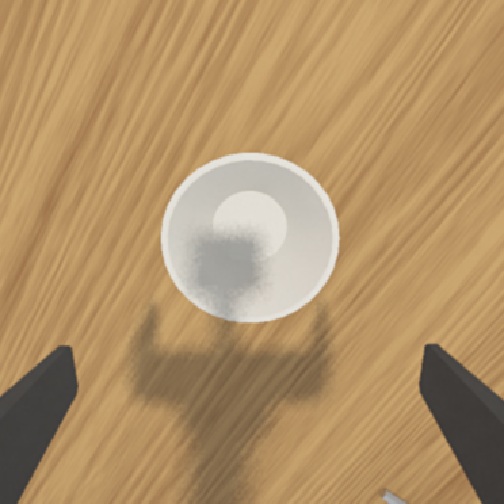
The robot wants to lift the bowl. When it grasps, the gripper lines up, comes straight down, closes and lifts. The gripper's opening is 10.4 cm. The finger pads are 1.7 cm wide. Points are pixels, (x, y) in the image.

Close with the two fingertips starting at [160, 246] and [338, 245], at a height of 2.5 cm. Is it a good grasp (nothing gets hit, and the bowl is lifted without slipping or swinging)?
Yes
